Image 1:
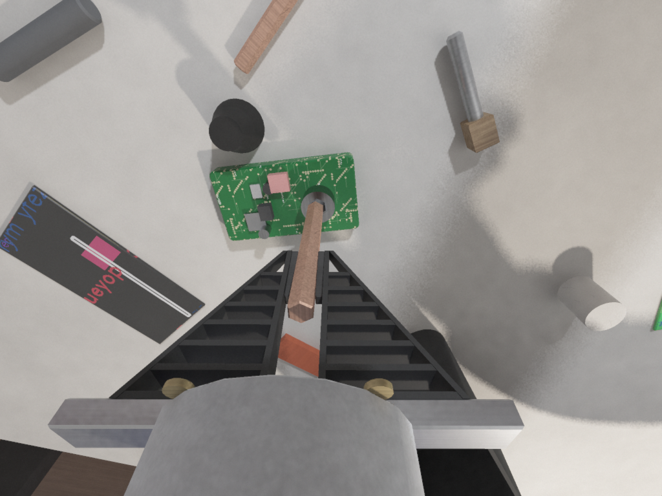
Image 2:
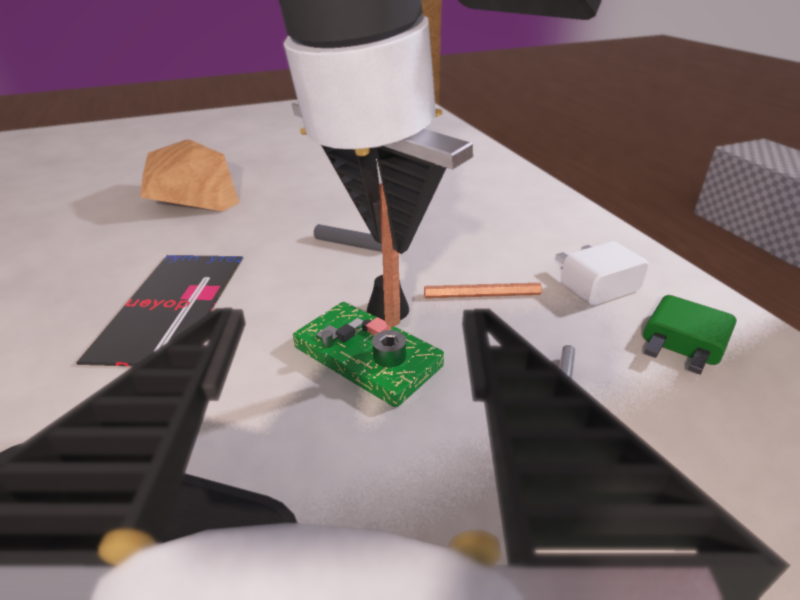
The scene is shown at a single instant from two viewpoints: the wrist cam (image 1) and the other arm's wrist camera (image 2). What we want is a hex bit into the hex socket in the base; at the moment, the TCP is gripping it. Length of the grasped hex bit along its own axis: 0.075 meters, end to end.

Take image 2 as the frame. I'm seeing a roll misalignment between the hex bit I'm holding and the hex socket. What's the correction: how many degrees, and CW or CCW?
7° CCW
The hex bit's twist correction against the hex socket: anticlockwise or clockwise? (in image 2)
The twist correction is anticlockwise.
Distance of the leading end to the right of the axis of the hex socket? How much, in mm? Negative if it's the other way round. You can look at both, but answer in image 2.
2
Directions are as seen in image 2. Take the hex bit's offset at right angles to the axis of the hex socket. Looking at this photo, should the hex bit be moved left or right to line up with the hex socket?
It should be moved left.
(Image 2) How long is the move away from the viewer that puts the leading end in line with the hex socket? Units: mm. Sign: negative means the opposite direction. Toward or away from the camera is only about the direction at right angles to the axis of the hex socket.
-3
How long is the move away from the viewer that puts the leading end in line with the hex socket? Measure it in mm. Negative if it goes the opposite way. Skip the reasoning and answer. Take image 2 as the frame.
-3
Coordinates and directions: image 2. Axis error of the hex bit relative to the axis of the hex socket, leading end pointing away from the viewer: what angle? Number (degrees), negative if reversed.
0
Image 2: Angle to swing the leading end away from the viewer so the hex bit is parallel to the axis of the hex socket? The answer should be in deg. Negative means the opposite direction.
0
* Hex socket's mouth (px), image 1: [317, 207]
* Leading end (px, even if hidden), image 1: [315, 208]
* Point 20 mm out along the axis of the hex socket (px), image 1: [315, 224]
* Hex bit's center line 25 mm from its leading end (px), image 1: [312, 231]
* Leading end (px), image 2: [392, 322]
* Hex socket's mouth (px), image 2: [389, 340]
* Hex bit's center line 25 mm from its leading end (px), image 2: [391, 281]
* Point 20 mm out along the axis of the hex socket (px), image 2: [387, 309]
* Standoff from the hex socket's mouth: 9 mm
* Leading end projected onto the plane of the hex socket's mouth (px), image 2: [393, 337]
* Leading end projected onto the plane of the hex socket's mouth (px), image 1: [316, 201]
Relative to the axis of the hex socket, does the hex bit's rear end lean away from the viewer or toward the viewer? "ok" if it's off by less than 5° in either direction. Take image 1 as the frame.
ok
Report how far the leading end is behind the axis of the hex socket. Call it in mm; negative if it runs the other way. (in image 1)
-3
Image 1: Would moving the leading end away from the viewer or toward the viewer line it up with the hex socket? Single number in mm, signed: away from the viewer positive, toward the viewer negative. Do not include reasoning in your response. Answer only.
3
